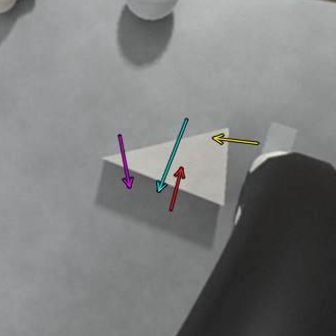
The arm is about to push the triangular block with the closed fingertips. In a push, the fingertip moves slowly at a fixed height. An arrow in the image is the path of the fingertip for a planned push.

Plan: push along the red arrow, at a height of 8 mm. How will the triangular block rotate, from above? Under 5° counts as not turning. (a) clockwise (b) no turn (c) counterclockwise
b
